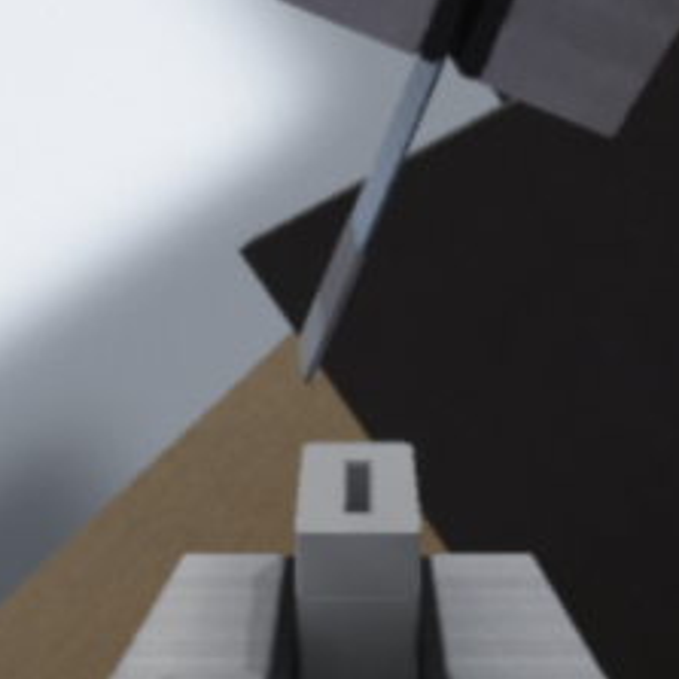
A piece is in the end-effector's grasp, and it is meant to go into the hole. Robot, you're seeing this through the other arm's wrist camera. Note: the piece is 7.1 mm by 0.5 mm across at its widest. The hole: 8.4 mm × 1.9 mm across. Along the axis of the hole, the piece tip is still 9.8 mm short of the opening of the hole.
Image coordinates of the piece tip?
(304, 360)

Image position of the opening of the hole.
(357, 484)

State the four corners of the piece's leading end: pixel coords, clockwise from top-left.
(299, 338), (305, 340), (310, 384), (302, 382)

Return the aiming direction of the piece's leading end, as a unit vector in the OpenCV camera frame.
[-0.37, 0.84, 0.40]

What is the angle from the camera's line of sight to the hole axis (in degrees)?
64

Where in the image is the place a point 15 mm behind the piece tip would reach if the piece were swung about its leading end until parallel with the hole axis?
(300, 148)

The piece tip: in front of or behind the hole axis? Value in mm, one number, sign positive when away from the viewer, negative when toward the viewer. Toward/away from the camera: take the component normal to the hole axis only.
-0.2

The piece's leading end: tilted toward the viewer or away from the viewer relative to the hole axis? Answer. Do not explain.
away

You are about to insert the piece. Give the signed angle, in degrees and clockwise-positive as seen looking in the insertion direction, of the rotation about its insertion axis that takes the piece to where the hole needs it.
+6°

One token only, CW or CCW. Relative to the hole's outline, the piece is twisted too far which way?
CCW

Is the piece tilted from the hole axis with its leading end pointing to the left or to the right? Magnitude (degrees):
22 degrees left

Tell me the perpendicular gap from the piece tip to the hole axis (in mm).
3.8
